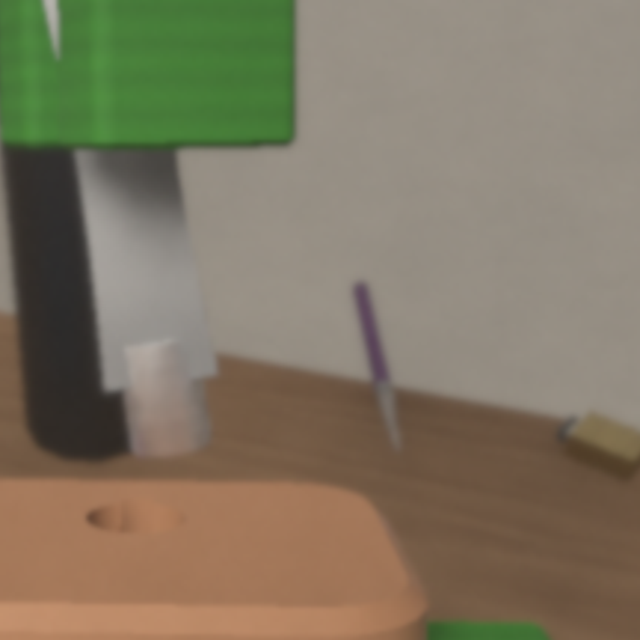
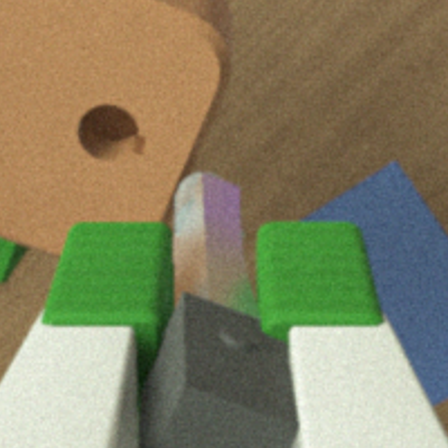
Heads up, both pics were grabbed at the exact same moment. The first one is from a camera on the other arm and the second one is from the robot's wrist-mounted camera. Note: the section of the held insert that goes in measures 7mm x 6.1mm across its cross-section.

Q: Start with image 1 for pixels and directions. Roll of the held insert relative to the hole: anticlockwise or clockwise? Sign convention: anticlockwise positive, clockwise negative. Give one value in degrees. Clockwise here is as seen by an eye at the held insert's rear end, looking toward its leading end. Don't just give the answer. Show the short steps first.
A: Across its leading end, its midline runs from x=133, y=452 to x=212, y=441
Matched to the hole, that would run from x=133, y=452 to x=212, y=440
So it's rolled about 1° clockwise
Final answer: -1
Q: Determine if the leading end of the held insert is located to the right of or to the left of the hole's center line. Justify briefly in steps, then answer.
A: Leading end at x=172, y=446, hole at x=135, y=517
Gap along the axis ≈ 1.8 mm
Pushed straight in, it lands at x=172, y=469
Its miss has a component of 36.0 px to the right
Scale that way ≈ 14.03 px/mm
Offset = 36.0 / 14.03 = 2.6 mm
Final answer: Right
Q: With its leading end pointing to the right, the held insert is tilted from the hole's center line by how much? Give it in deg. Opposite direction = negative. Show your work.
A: Leading end at x=172, y=446
20 mm back along its center line: x=131, y=181
If it were straight, that would be at x=175, y=178
The difference has a component of 43.9 px to the left
At about 13.75 px/mm, that's 43.9 / 13.75 = 3.2 mm
Its rear end leans asin(3.2 / 20) = 9° that way, so its leading end points to the right
Final answer: 9
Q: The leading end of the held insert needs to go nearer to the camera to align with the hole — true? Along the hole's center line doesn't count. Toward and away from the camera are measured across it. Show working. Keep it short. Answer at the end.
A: Image 1: leading end at x=172, y=446, hole at x=135, y=517
Image 2: leading end at x=203, y=198, hole at x=108, y=133
Let g be the gap along the axis, d the offset away from image 1's camera, and s the offset to the right in image 1
s ≈ 2.6 mm
In image 1 it looks 5.3 mm out along the axis: 0.95 g + 0.3 d = 5.3
In image 2 it looks 12.0 mm across the axis (right is positive): 1.0 d - 0.04 s = 12.0
Solving: g = 1.8 mm, d = 12.1 mm
Final answer: Yes
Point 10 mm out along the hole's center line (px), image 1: x=136, y=370
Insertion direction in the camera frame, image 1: [-0.01, 0.98, 0.19]
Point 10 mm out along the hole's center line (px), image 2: x=94, y=174
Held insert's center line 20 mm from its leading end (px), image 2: x=207, y=272
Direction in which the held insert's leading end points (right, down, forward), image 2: [-0.05, -0.18, 0.98]
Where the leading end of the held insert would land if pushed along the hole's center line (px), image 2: x=204, y=190
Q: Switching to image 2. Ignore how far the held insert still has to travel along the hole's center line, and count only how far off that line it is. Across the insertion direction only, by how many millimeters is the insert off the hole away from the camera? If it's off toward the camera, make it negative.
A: +4.5 mm
